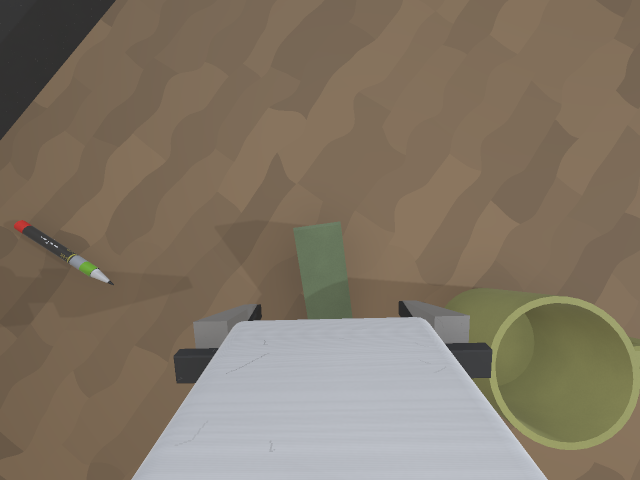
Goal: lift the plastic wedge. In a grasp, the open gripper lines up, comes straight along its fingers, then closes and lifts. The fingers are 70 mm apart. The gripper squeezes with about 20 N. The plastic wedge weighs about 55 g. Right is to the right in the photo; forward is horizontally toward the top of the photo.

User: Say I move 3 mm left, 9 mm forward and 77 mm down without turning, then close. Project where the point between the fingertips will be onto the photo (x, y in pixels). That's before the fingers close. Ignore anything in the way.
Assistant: [325, 284]

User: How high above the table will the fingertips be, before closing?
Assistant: 5 mm

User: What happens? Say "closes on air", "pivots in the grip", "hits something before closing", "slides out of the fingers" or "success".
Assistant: success

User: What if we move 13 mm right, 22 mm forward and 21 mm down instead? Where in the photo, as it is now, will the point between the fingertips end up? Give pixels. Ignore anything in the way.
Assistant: [351, 266]

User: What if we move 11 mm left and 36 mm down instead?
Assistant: [311, 302]

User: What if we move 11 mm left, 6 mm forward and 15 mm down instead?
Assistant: [309, 294]

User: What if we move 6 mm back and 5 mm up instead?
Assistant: [329, 321]
